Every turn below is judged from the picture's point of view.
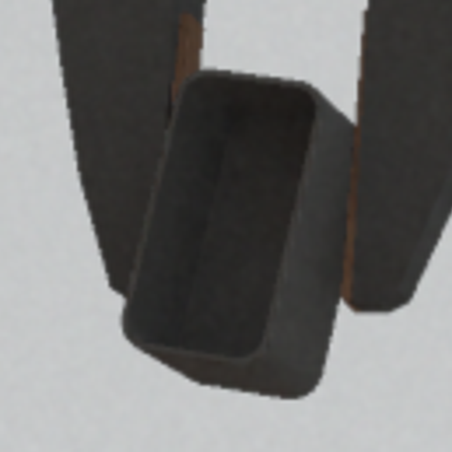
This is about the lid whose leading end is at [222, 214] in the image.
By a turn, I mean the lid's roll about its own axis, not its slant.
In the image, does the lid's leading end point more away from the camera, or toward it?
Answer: Toward
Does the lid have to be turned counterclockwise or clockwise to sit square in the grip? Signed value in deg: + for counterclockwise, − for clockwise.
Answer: 9
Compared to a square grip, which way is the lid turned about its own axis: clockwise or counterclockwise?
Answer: Clockwise
